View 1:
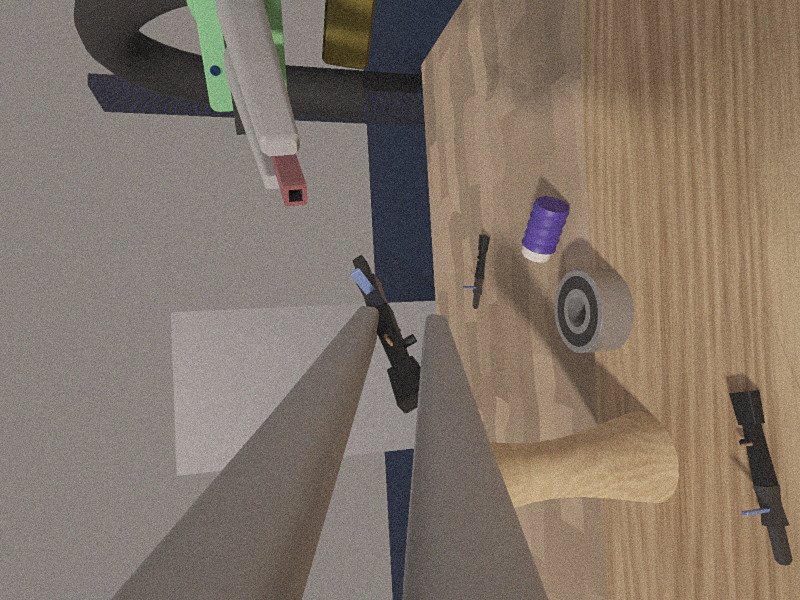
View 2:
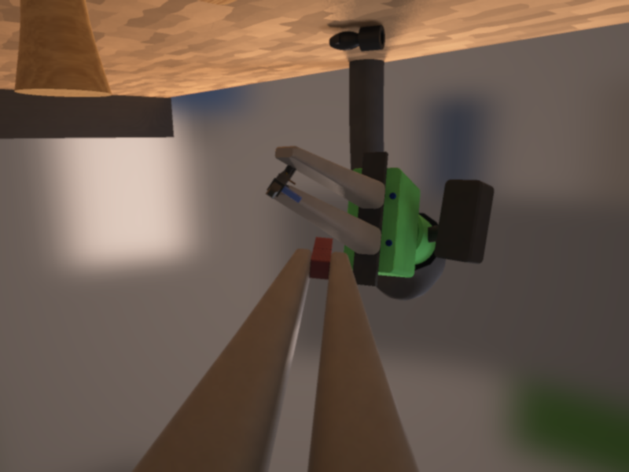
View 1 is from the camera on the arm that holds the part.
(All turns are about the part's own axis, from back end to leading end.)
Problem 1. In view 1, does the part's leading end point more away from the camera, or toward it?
away
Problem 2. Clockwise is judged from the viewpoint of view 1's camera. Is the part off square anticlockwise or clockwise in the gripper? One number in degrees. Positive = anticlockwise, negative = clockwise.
29.8
